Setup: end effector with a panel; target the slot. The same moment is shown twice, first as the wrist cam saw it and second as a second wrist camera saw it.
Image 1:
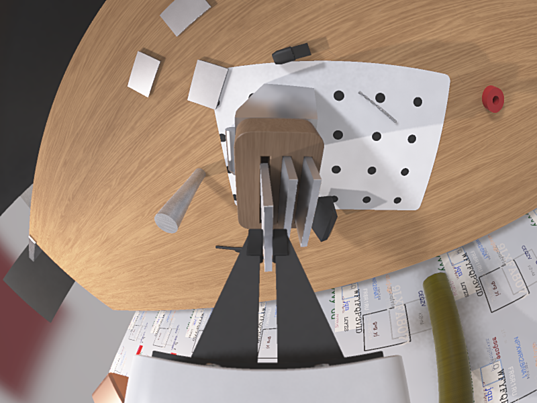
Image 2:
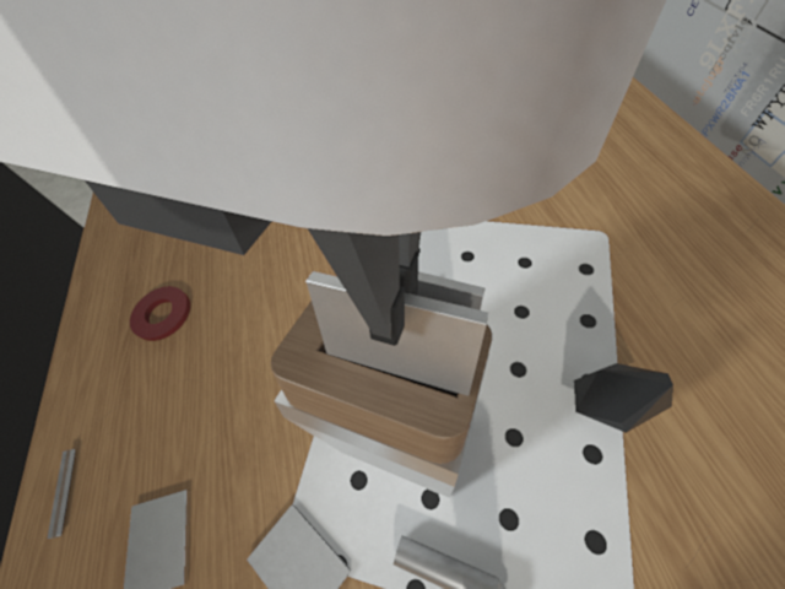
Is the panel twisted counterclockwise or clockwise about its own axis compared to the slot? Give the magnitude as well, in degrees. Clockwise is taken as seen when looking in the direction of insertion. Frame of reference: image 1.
counterclockwise, 2°
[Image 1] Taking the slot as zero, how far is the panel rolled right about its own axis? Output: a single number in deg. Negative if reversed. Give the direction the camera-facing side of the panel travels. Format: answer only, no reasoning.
-2
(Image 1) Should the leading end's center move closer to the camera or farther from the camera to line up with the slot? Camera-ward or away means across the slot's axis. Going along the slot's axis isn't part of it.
closer
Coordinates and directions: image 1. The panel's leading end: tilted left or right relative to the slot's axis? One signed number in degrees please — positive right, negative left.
0
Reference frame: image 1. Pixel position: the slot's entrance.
[264, 193]
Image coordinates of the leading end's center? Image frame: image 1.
[264, 198]
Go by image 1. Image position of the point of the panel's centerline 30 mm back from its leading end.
[267, 231]
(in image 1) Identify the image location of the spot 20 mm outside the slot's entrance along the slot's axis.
[266, 214]
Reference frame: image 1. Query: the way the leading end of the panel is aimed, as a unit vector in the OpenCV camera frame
[-0.07, -0.63, 0.77]
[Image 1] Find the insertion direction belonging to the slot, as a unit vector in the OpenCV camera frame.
[-0.07, -0.63, 0.77]
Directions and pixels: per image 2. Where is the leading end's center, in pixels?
[396, 368]
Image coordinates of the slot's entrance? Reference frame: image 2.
[386, 366]
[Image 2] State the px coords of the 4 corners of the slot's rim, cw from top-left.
[324, 339], [461, 383], [457, 397], [317, 350]
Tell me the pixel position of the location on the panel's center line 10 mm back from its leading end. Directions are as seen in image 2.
[395, 353]
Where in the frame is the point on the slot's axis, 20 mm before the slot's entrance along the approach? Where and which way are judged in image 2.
[383, 333]
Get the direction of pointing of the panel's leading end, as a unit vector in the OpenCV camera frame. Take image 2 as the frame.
[0.05, 0.68, 0.73]
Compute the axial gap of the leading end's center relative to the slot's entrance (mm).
0.2 mm
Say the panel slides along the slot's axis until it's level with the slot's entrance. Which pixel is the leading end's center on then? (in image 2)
[396, 369]
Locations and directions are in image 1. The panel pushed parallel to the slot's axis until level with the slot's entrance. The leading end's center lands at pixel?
[264, 198]
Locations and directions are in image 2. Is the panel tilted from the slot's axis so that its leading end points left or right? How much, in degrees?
0°
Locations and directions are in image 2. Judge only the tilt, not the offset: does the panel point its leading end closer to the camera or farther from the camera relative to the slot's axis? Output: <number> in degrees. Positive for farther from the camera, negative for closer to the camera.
0
